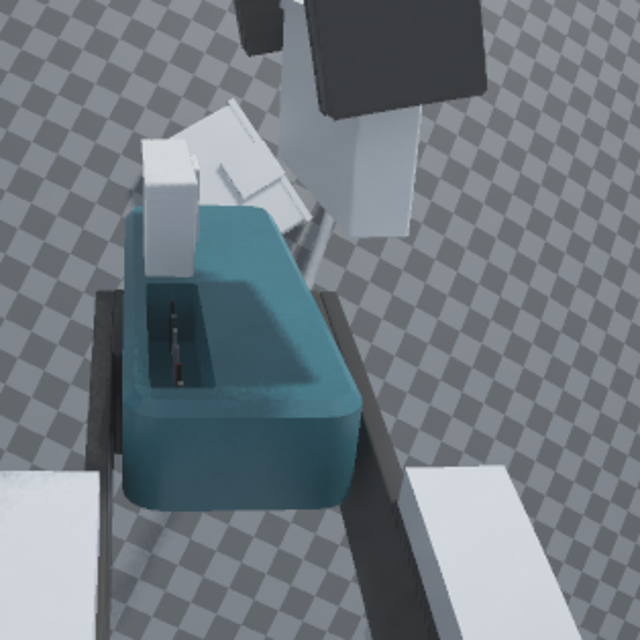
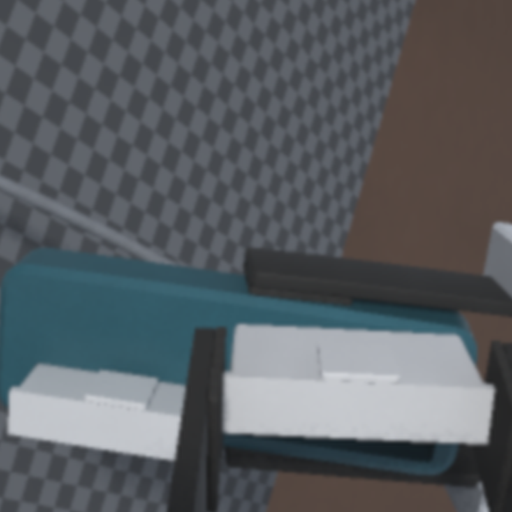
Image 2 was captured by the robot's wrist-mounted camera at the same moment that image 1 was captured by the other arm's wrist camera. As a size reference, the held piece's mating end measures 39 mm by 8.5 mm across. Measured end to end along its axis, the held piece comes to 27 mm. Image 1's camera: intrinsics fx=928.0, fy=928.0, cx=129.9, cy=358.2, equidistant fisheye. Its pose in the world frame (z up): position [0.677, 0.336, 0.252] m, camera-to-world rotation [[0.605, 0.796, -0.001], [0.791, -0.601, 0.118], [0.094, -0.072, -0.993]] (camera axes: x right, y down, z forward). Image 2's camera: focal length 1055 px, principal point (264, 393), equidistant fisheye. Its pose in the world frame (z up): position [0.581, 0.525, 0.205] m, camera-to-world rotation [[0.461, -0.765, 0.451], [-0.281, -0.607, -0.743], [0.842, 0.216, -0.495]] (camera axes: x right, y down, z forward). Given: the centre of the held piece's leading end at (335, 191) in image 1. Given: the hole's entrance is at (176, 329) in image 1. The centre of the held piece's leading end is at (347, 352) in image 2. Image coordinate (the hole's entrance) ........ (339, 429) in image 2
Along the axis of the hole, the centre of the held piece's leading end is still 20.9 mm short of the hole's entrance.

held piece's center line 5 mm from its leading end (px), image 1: (338, 159)
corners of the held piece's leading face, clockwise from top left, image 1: (276, 155), (325, 156), (409, 238), (348, 239)
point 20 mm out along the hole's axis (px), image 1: (179, 199)
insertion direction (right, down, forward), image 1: [0.00, 0.91, 0.42]
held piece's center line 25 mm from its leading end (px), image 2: (357, 406)
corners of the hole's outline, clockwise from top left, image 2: (244, 394), (440, 424), (431, 463), (239, 435)
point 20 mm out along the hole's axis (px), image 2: (340, 472)
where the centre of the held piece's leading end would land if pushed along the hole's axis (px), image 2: (346, 317)
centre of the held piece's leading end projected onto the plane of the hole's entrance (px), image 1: (325, 323)
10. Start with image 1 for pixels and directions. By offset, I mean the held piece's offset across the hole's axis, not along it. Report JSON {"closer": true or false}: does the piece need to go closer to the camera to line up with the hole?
{"closer": true}
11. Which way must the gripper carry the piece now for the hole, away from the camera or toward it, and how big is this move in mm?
Toward the camera, 5.7 mm.
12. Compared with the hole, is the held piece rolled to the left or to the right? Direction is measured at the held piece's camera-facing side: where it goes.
right
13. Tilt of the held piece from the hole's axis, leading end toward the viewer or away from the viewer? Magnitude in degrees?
away, 3 degrees
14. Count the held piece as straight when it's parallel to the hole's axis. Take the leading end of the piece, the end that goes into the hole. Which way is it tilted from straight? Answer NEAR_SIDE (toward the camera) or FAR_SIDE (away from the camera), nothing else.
FAR_SIDE
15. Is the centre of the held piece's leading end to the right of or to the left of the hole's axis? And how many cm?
right, 2.25 cm
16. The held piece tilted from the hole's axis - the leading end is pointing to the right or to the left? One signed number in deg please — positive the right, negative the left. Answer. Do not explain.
0
